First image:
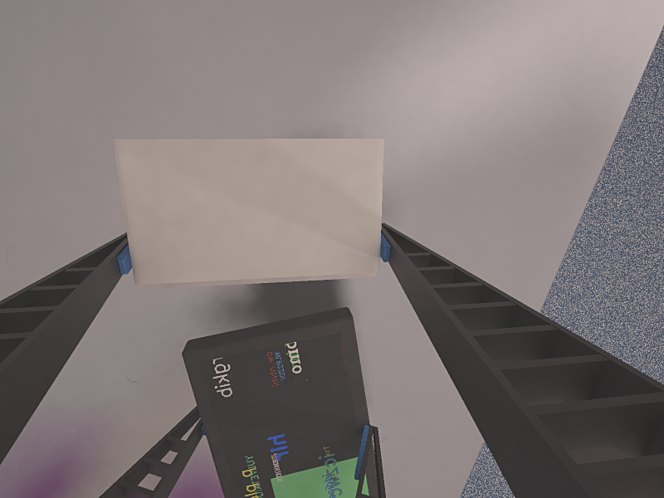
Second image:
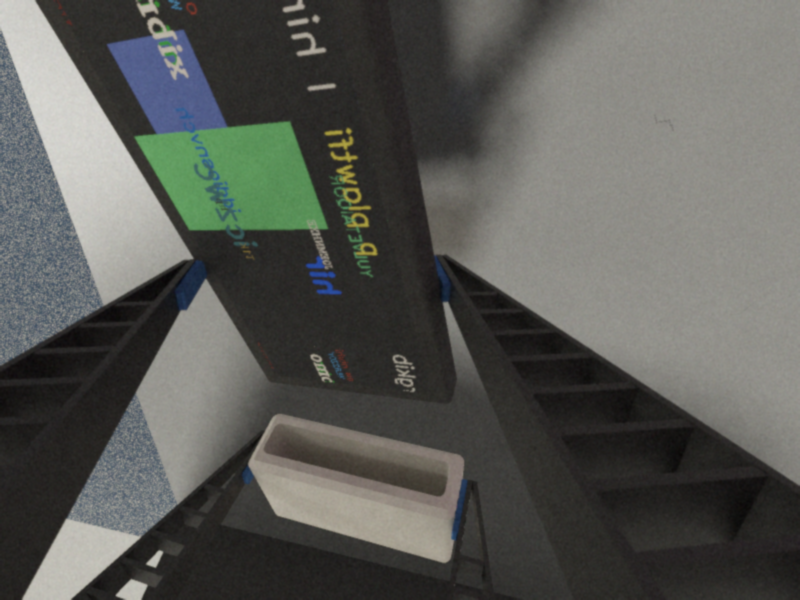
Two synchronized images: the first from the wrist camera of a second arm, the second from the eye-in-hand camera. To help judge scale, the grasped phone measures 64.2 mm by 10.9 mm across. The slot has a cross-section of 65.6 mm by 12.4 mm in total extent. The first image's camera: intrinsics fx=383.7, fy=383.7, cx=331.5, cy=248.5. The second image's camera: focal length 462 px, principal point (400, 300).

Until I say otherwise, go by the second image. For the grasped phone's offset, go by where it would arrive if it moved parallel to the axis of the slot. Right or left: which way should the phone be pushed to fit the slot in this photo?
It should be pushed to the left.

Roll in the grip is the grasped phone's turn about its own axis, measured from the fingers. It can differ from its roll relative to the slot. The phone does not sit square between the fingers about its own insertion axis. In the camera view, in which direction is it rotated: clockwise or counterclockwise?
Clockwise

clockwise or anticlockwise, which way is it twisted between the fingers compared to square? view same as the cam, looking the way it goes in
clockwise

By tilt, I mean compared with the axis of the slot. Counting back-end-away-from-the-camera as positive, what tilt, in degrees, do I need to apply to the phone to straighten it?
-4 degrees

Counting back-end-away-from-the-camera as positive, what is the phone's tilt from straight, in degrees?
4 degrees

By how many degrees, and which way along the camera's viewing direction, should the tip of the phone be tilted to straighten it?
4° away from the camera

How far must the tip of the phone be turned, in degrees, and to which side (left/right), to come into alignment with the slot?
8 degrees, left

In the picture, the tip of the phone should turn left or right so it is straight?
left

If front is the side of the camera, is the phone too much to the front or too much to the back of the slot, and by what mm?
Too much to the back, 12 mm.
